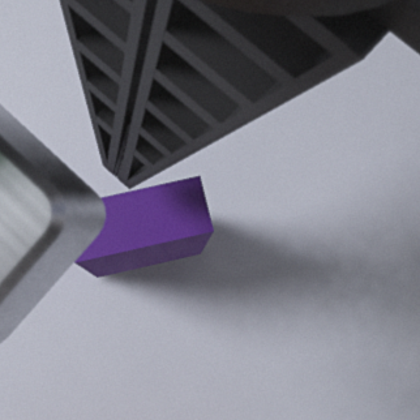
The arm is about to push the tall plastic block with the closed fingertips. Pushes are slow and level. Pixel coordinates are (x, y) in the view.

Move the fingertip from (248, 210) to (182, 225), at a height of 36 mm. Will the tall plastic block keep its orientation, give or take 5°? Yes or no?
Yes
